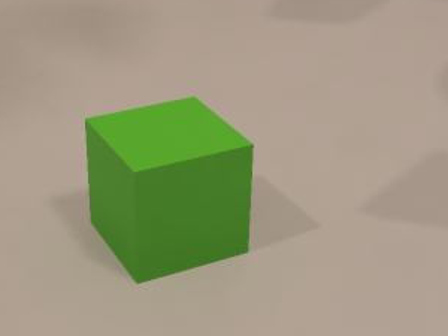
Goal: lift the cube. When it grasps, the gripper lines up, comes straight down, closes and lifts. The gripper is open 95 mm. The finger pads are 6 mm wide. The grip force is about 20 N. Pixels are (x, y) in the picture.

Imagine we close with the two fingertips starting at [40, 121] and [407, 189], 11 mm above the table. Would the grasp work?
No
